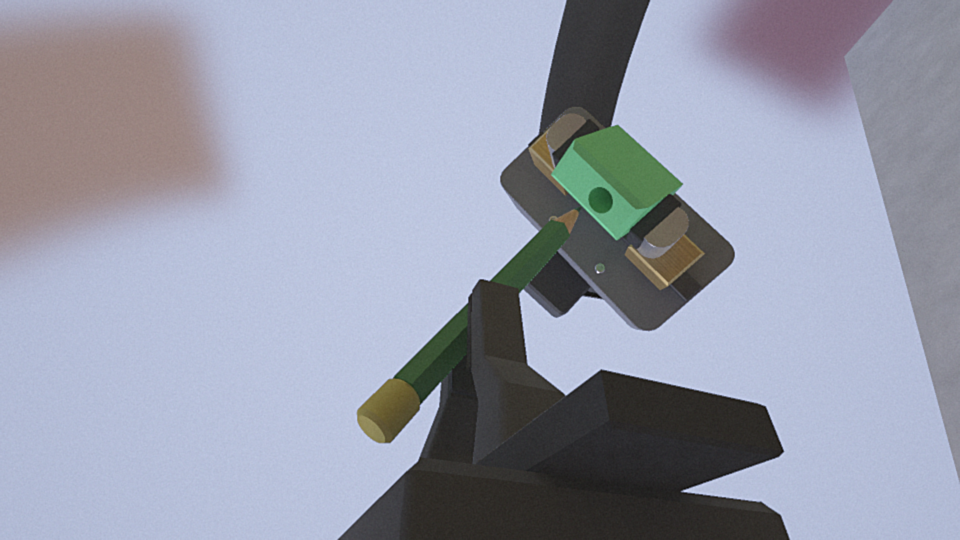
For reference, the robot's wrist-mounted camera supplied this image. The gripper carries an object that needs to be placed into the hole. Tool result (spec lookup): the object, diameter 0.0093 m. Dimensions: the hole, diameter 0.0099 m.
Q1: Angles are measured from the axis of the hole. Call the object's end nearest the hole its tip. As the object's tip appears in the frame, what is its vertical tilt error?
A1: Tip tilted up
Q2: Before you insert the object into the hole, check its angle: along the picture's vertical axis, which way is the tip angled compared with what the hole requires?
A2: Up
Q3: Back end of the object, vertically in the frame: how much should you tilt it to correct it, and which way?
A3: 10.2°, up
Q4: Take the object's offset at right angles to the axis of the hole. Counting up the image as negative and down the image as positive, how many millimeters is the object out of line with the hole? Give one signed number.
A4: -1.2 mm
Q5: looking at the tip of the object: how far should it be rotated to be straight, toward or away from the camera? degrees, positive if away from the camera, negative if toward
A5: -3.1°
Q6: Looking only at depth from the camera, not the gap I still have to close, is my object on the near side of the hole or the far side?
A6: It's on the far side.
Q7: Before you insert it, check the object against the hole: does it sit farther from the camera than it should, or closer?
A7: Farther
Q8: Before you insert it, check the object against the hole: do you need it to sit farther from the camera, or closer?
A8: Closer
